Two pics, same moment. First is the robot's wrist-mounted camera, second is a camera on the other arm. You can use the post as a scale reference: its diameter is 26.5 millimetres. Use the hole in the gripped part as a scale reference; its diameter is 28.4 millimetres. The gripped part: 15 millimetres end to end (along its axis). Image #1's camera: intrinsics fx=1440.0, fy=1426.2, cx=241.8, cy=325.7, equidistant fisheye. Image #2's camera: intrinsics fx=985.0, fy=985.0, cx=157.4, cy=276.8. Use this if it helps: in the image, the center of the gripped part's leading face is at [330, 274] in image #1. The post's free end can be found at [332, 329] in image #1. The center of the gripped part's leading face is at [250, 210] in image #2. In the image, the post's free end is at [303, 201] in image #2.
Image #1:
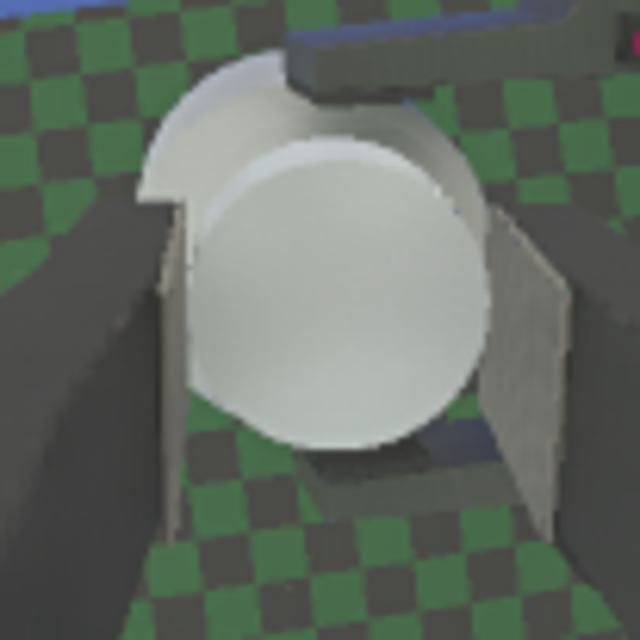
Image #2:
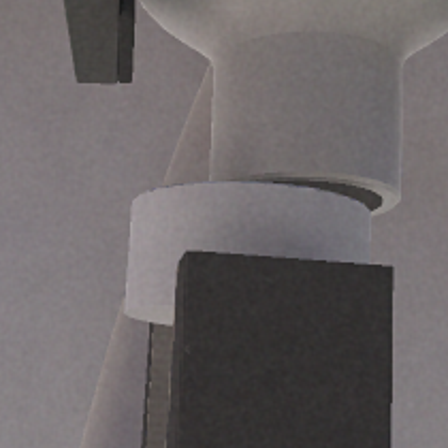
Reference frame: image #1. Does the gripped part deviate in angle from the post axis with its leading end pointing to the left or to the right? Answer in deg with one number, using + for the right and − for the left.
1.2
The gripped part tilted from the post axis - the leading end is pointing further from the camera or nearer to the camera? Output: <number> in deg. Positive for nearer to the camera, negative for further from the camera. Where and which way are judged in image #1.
-1.2
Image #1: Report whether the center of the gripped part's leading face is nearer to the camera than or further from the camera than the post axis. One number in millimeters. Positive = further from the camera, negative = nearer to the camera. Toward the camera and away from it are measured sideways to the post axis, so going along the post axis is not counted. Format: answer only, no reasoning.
-7.2
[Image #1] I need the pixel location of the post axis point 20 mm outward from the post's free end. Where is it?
[348, 384]
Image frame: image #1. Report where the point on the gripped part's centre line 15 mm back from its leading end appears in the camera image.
[338, 308]
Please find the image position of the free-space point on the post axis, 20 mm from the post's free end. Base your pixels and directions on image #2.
[300, 344]
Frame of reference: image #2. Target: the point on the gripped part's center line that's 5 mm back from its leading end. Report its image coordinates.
[248, 245]
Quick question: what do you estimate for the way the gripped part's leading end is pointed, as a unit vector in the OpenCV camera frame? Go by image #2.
[0.06, -0.99, 0.15]
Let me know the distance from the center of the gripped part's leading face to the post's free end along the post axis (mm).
1.6 mm
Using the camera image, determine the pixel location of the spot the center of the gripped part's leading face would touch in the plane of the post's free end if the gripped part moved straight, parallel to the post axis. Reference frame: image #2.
[250, 199]
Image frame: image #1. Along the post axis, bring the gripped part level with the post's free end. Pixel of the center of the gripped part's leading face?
[329, 270]
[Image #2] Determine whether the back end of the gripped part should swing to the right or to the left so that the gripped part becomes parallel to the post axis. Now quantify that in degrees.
right, 1.1°
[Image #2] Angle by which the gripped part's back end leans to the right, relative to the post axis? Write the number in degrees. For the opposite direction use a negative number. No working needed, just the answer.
-1.1
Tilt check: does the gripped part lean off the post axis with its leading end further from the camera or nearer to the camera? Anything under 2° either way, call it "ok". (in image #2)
ok
